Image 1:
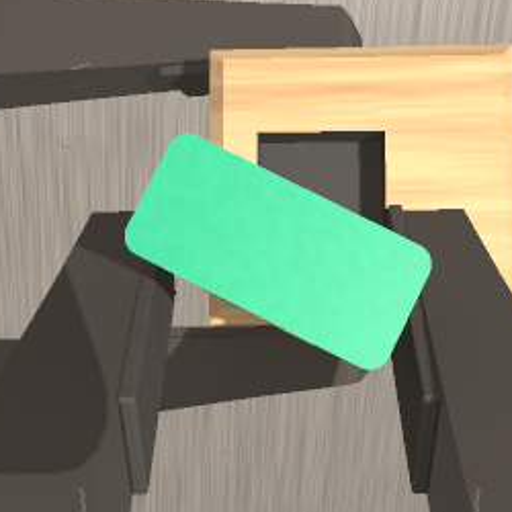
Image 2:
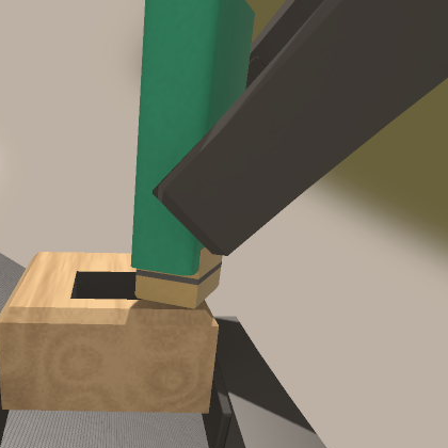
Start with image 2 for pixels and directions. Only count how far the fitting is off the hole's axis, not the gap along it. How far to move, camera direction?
4 mm away from the camera.
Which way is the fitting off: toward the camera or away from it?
Toward the camera, 4 mm.
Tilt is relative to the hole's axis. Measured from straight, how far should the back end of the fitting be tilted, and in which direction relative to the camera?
2°, toward the camera
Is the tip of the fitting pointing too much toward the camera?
Yes
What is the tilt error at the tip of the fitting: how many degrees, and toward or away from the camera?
2° toward the camera
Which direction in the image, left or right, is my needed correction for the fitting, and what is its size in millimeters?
Left, 11 mm
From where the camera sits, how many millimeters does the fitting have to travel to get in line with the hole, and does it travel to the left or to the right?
11 mm, to the left
